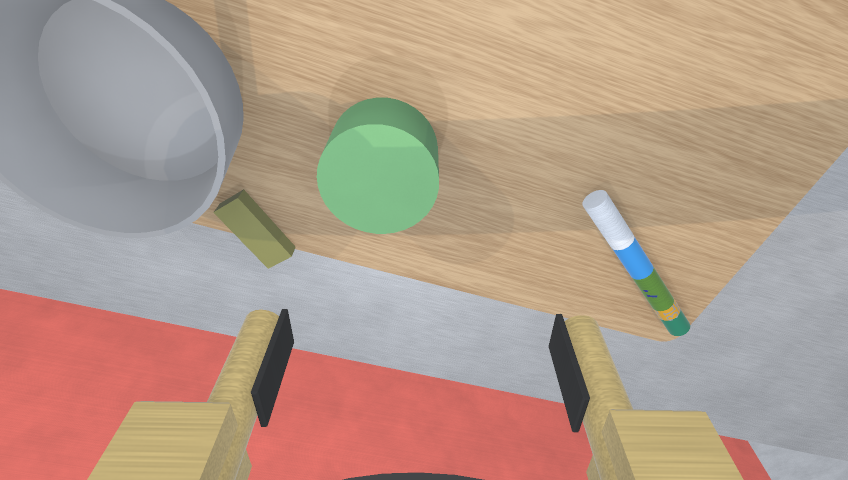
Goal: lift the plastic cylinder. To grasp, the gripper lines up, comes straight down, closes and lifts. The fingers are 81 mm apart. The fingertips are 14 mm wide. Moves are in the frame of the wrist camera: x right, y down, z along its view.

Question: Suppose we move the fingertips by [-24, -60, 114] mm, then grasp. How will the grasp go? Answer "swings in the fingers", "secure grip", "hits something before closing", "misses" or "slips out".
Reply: secure grip

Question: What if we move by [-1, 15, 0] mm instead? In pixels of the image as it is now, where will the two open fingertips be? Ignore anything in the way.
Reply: [286, 375] and [547, 379]

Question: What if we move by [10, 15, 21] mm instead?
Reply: [337, 357] and [564, 361]

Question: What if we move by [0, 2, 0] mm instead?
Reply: [291, 332] and [551, 337]

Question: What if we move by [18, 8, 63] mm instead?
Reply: [372, 316] and [554, 320]

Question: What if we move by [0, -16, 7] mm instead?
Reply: [297, 272] and [545, 277]
